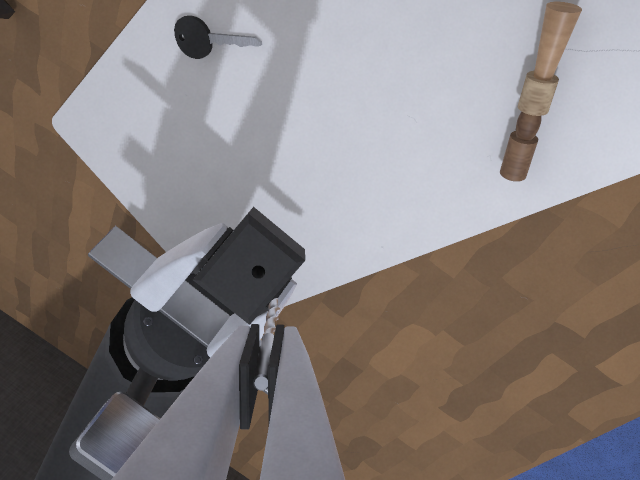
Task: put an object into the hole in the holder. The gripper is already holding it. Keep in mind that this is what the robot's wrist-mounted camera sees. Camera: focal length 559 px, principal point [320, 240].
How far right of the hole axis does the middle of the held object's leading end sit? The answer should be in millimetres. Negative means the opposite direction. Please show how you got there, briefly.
Leading end at [274, 303], hole at [258, 272]
Gap along the axis ≈ 16.2 mm
Pushed straight in, it lands at [276, 291]
Its miss has a component of 18.1 px right
Scale that way ≈ 2.67 px/mm
Offset = 18.1 / 2.67 = 6.8 mm
Answer: 6.8
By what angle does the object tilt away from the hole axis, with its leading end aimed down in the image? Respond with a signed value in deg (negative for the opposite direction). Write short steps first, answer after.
Leading end at [274, 303]
50 mm back along its center line: [265, 357]
If it were straight, that would be at [265, 357]
The difference has a component of 0.0 px down in the image
At about 3.64 px/mm, that's 0.0 / 3.64 = 0.0 mm
Its rear end leans asin(0.0 / 50) = 0° that way
Answer: 0
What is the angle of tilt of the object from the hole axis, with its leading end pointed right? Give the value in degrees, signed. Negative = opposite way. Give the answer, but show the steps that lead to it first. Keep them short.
Leading end at [274, 303]
50 mm back along its center line: [265, 357]
If it were straight, that would be at [265, 357]
The difference has a component of 0.0 px left
At about 3.84 px/mm, that's 0.0 / 3.84 = 0.0 mm
Its rear end leans asin(0.0 / 50) = 0° that way
Answer: 0
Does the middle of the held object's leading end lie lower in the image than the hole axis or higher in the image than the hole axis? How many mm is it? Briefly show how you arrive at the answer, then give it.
Leading end at [274, 303], hole at [258, 272]
Gap along the axis ≈ 16.2 mm
Pushed straight in, it lands at [276, 291]
Its miss has a component of 19.1 px down in the image
Scale that way ≈ 2.58 px/mm
Offset = 19.1 / 2.58 = 7.4 mm
Answer: lower, 7.4 mm
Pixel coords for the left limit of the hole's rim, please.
[251, 272]
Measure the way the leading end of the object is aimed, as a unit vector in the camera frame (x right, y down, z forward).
[-0.03, -0.17, 0.98]
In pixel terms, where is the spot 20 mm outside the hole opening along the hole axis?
[253, 285]
